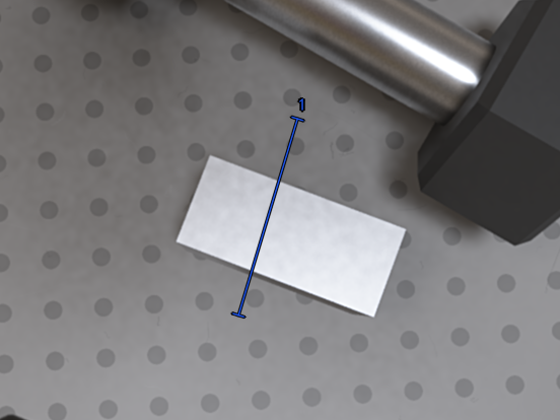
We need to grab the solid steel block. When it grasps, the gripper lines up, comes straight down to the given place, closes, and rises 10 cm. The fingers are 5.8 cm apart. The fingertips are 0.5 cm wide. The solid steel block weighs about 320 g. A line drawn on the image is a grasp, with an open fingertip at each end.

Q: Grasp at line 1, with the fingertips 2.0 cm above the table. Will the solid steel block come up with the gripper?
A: Yes
